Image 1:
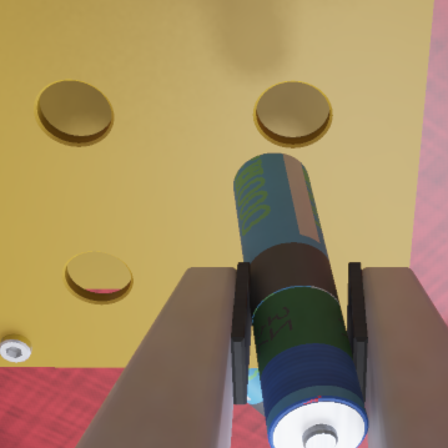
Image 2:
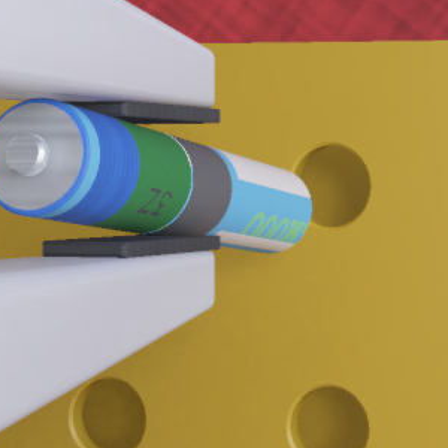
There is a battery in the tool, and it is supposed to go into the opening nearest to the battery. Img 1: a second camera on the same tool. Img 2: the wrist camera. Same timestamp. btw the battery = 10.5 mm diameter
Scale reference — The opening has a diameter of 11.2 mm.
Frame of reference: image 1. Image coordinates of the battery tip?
[271, 182]
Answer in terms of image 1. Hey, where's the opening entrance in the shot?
[292, 115]
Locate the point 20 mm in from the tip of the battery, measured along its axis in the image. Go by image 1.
[289, 278]
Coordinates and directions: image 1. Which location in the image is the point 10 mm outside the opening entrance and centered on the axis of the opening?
[292, 152]
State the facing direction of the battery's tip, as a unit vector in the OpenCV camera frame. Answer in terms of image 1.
[-0.13, -0.58, 0.81]
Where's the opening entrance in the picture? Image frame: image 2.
[329, 186]
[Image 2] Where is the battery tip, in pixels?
[272, 211]
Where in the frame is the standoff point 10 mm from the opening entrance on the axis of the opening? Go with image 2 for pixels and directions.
[295, 186]
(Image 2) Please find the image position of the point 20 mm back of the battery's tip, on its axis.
[183, 190]
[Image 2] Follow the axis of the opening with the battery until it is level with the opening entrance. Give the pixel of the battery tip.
[331, 207]
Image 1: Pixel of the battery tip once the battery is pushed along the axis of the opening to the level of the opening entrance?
[273, 117]
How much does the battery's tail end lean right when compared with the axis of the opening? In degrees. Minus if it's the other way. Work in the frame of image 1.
8
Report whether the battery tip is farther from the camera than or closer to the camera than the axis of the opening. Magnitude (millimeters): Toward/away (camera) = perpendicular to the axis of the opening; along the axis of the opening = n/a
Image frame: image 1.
0.5 mm farther
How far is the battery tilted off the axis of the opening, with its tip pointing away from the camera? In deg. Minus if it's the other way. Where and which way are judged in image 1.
0
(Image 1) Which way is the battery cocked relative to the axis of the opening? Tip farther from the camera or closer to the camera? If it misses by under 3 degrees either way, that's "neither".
neither
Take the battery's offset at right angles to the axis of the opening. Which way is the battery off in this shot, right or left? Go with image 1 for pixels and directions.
It's off to the left.
